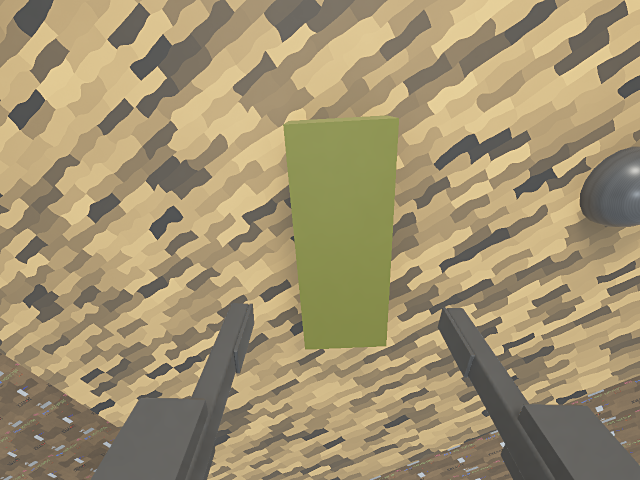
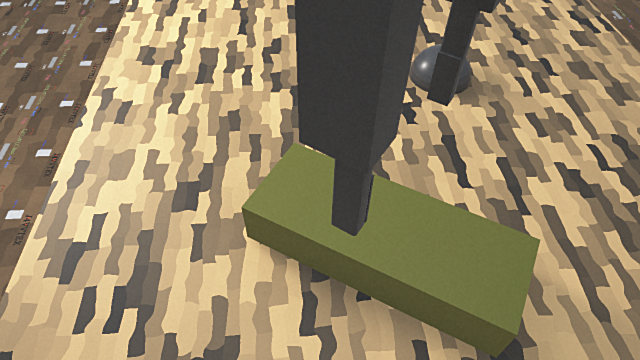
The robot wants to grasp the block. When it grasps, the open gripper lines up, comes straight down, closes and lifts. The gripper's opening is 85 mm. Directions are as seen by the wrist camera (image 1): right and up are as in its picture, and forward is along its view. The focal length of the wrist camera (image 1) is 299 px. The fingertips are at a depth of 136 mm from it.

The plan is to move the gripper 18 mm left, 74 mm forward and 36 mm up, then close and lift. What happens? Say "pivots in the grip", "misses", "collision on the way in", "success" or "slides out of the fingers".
collision on the way in

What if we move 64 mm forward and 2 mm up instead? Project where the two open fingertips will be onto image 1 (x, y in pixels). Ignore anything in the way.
[275, 287] and [401, 290]

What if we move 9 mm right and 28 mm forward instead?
[280, 300] and [435, 304]

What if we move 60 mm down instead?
[253, 446] and [439, 448]

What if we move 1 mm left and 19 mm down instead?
[251, 356] and [437, 359]

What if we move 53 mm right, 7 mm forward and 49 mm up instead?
[367, 207] and [542, 212]

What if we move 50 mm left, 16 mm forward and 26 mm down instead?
[161, 356] and [329, 359]

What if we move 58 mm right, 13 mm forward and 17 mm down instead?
[376, 341] and [545, 345]

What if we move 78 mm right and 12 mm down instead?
[425, 339] and [609, 343]
